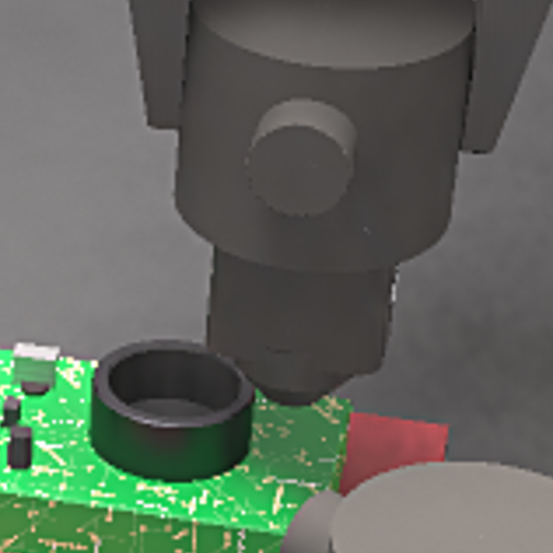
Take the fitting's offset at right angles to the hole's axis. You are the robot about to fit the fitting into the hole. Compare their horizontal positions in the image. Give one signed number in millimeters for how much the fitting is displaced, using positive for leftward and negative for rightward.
-21.9 mm
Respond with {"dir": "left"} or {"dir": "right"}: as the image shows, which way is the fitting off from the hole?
{"dir": "right"}
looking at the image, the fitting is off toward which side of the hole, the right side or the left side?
the right side
